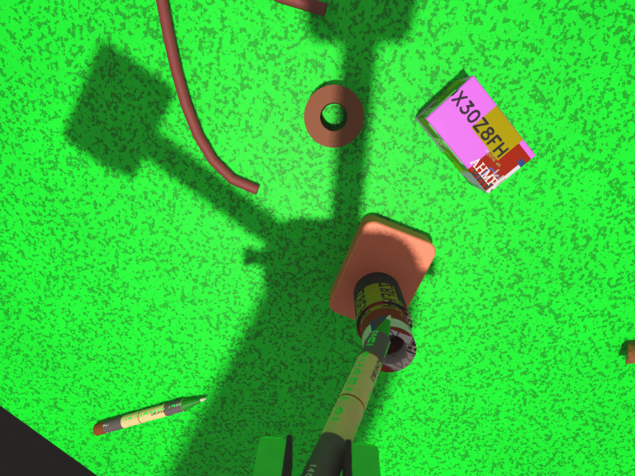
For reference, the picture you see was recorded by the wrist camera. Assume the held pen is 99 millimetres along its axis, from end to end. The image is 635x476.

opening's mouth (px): [389, 350]
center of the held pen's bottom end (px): [389, 315]
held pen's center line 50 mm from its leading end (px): [356, 392]
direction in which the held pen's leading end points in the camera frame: [0.39, -0.36, 0.85]
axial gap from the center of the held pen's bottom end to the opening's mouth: 3 mm
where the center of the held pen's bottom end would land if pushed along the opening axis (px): [389, 312]
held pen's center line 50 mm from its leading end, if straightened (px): [409, 390]
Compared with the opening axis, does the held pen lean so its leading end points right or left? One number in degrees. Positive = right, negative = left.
20.8
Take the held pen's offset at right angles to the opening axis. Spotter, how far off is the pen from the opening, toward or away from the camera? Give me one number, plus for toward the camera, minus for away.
+20 mm
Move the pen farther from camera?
Yes
